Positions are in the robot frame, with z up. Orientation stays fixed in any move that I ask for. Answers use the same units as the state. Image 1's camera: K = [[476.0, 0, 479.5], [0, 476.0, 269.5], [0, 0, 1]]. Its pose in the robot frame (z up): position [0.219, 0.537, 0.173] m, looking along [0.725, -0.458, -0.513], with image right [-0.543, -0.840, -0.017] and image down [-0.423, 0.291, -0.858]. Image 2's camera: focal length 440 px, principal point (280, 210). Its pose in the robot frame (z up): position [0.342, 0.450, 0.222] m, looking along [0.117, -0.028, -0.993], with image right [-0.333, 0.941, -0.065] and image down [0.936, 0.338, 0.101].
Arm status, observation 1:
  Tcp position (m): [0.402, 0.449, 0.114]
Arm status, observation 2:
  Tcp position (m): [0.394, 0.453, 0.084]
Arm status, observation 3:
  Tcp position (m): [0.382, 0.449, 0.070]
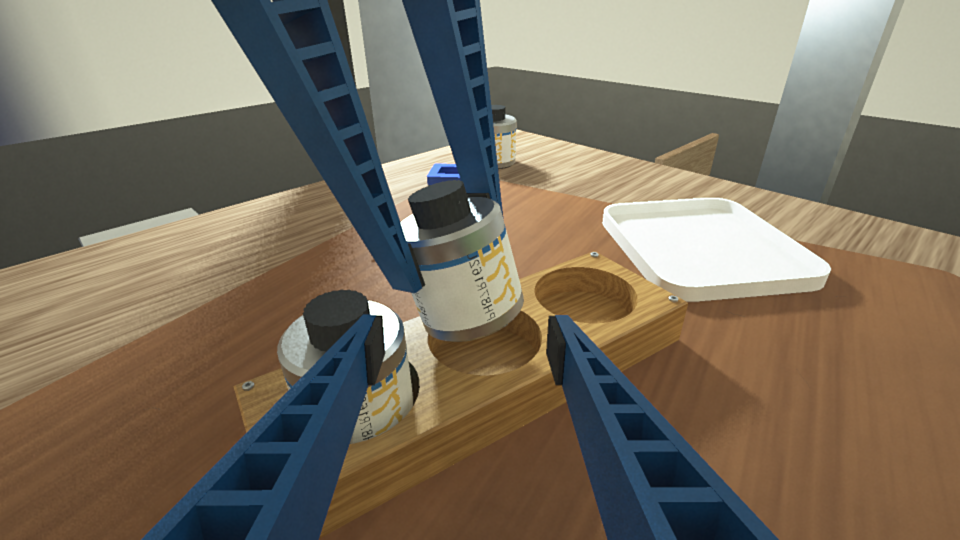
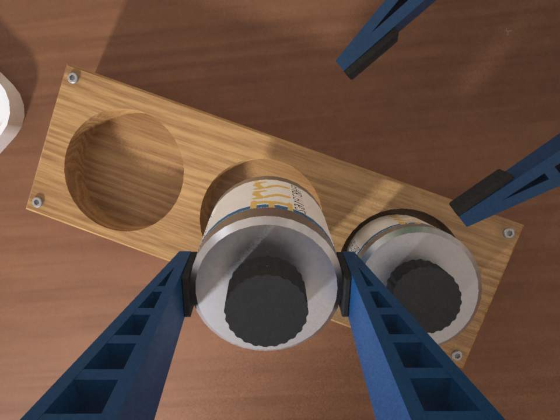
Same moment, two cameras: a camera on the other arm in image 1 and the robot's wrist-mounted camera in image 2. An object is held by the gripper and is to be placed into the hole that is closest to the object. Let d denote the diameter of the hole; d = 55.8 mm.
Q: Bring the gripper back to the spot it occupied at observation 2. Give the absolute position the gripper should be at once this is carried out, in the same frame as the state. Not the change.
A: [0.394, 0.453, 0.084]
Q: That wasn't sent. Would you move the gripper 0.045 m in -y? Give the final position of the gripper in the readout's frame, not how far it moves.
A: [0.382, 0.404, 0.070]
